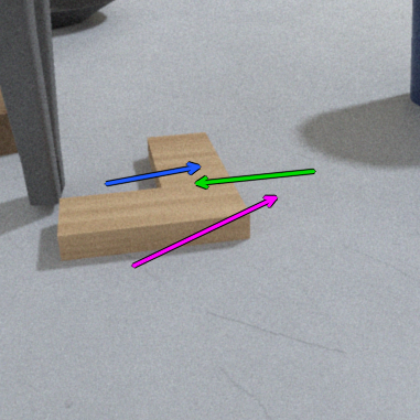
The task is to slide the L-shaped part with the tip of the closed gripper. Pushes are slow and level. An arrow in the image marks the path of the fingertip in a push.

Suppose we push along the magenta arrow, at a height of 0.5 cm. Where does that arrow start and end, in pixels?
From [134, 265] to [275, 197]

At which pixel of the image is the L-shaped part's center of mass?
[169, 193]

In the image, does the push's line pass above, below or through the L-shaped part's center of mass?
Below it

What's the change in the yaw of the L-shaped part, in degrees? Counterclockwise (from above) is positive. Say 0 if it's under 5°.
22
